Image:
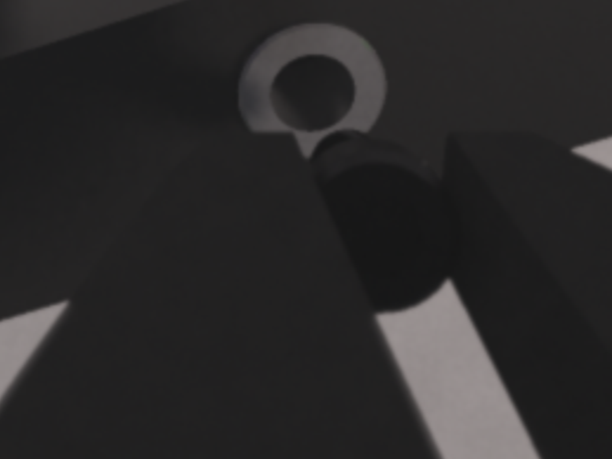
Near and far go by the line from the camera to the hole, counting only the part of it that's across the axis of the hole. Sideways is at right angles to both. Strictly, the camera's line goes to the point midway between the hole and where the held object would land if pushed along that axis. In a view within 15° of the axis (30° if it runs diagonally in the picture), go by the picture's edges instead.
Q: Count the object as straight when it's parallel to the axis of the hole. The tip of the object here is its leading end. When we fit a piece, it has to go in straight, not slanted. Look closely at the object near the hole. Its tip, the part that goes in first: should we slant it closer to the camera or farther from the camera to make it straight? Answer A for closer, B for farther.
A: A
